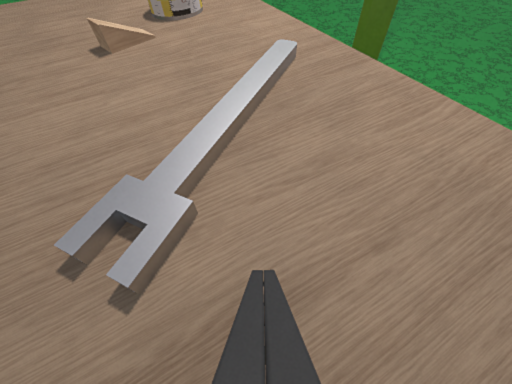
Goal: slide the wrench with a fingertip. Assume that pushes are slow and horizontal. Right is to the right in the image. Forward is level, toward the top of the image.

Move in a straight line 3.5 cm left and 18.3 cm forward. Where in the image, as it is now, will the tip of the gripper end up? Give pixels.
(223, 89)

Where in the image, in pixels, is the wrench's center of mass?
(220, 126)

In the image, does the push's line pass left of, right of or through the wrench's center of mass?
Right of it

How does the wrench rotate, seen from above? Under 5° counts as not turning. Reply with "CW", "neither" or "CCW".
CCW

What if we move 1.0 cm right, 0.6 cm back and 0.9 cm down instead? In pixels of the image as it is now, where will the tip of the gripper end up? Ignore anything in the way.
(283, 295)

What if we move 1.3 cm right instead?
(287, 279)

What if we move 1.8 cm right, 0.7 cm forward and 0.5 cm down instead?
(296, 269)
